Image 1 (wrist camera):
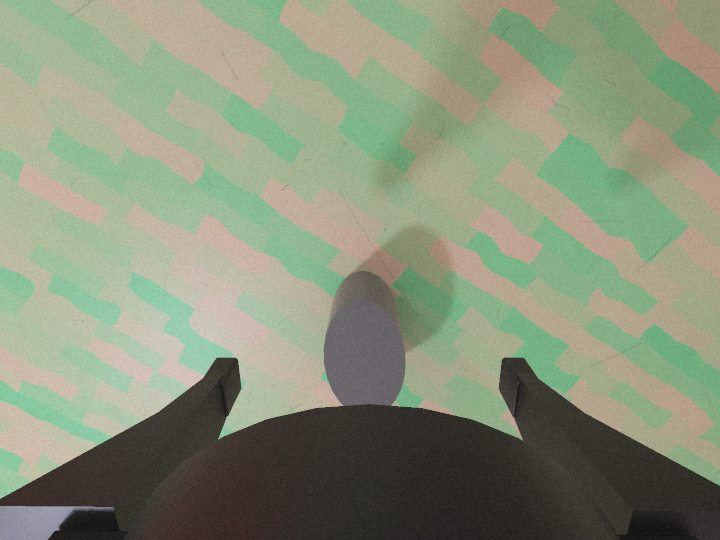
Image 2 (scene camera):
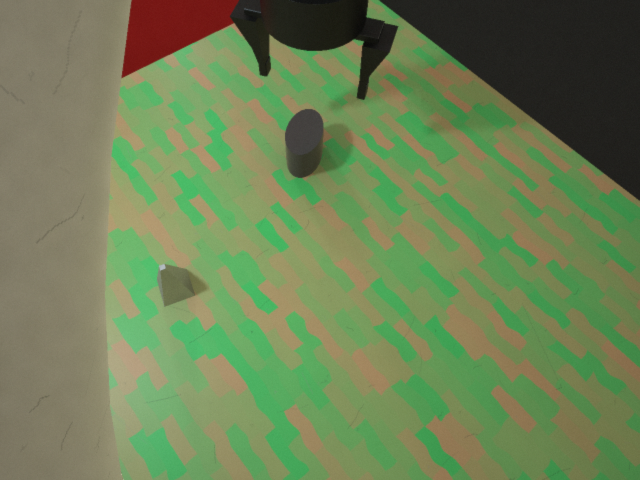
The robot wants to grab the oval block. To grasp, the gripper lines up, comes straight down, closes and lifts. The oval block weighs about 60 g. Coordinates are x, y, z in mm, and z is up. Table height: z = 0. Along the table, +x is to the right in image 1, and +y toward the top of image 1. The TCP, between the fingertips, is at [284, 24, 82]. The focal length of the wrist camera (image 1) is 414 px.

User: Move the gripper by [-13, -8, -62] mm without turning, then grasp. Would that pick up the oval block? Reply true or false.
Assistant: true

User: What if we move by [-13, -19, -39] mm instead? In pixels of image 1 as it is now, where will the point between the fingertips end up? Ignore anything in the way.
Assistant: [338, 361]

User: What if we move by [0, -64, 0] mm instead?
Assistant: [367, 517]

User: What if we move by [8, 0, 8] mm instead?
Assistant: [395, 389]

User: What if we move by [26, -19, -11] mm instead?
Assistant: [439, 402]

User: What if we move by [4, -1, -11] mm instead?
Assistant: [379, 359]

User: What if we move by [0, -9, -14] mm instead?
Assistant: [368, 373]

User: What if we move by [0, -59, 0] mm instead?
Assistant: [368, 508]

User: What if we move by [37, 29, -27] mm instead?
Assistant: [467, 266]
